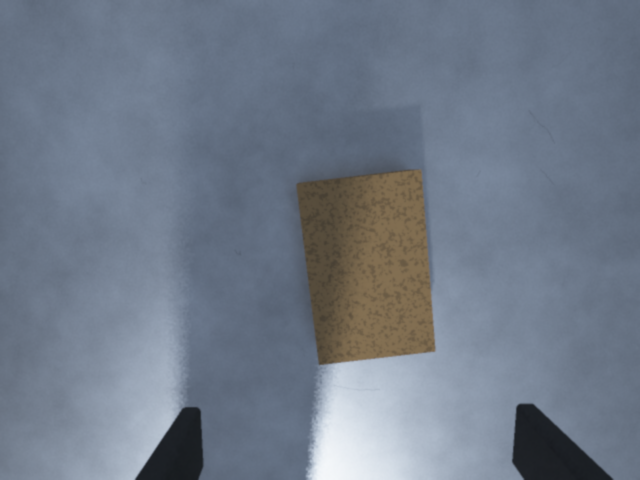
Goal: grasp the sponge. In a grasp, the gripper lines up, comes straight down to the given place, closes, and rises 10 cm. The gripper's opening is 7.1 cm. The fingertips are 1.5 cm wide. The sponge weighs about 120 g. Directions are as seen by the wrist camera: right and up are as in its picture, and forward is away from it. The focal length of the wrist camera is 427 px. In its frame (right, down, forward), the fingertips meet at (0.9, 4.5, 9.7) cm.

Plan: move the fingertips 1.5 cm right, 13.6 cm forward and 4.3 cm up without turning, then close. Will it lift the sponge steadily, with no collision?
Yes
